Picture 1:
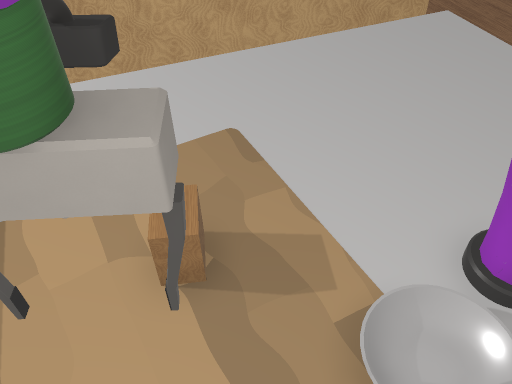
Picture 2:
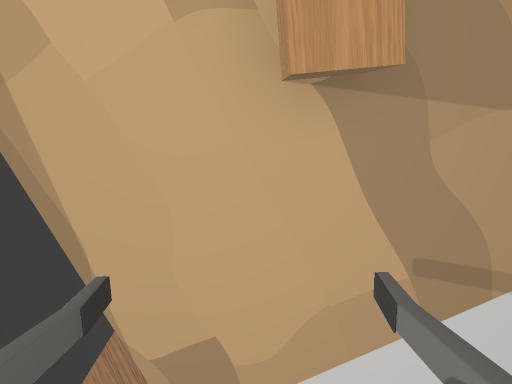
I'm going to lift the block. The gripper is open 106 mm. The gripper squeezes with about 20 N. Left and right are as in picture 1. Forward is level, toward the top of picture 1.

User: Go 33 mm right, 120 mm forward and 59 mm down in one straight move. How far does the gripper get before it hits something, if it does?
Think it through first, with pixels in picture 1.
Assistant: Path of the gripper's tip: [99, 308] to [176, 236]
Height above the table: 94 mm to 36 mm
Nothing is in the way.
Answer: All the way
